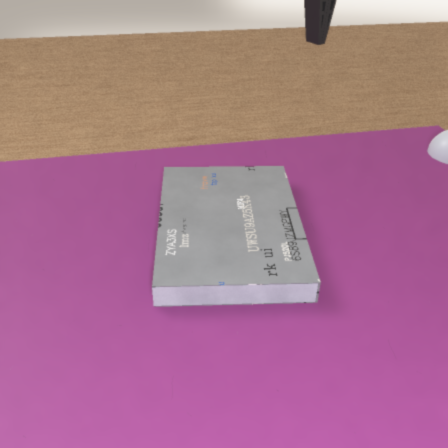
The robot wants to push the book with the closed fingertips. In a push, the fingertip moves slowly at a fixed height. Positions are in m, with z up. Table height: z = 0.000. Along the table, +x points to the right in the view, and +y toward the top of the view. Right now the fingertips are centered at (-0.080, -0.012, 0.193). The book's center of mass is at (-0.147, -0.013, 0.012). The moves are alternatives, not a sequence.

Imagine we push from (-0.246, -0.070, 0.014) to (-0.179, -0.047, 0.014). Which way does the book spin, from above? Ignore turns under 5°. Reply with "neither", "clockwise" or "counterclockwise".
counterclockwise

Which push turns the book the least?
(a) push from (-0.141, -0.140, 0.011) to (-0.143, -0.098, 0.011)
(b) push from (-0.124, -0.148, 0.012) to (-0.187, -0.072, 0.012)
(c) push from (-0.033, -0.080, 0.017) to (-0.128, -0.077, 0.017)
(a)

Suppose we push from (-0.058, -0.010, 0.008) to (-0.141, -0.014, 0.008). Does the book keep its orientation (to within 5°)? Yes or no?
Yes

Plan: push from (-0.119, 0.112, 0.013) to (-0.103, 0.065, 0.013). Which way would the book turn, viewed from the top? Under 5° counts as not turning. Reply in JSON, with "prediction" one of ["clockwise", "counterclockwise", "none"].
{"prediction": "clockwise"}

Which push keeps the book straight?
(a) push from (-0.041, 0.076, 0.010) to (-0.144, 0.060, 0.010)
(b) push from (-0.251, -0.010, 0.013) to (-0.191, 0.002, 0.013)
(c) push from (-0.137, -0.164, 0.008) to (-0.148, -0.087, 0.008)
(c)

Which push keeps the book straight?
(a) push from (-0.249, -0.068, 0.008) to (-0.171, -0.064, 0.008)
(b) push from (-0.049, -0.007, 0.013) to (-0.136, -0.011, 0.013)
(b)

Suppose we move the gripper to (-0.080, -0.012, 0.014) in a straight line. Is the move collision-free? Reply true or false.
false

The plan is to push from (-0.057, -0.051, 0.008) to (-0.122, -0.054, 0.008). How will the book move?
It slides, and turns clockwise by about 20° (seen from above).

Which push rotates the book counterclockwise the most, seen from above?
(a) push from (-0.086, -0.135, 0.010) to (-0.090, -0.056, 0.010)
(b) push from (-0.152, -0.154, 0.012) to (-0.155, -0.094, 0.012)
(a)

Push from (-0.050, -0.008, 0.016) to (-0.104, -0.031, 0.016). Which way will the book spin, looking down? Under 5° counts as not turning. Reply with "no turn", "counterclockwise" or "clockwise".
clockwise

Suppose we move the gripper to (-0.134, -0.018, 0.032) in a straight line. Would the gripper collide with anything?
No.
